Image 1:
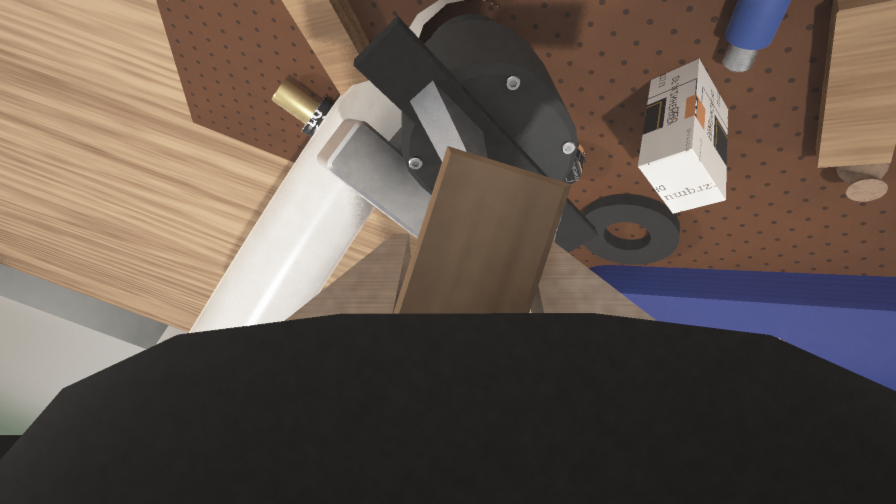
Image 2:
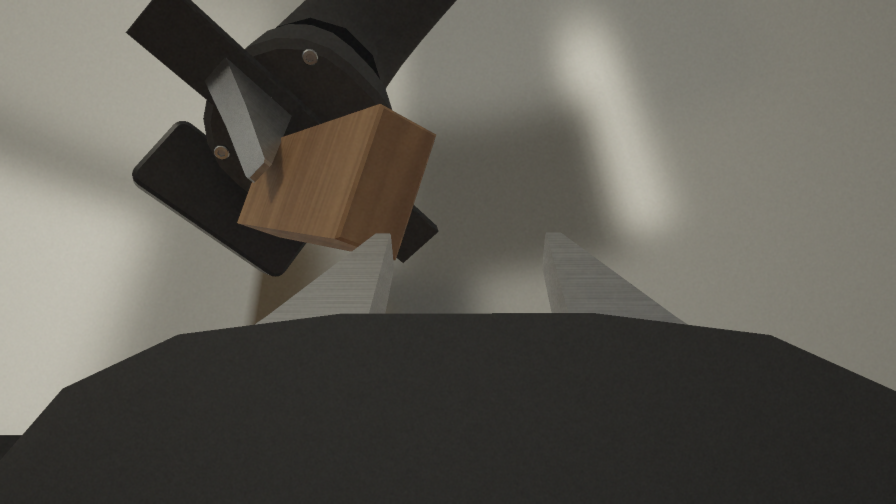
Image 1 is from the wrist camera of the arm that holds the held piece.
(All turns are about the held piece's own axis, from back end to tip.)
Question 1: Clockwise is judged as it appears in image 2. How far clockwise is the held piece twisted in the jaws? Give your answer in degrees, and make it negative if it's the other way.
-18.3
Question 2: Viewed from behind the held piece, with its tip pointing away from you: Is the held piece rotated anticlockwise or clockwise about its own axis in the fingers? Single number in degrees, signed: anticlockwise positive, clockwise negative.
-18.3
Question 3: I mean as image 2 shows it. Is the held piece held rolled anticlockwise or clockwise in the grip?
Anticlockwise
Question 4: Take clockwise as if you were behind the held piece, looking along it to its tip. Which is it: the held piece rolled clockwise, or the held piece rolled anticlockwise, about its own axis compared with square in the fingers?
Clockwise
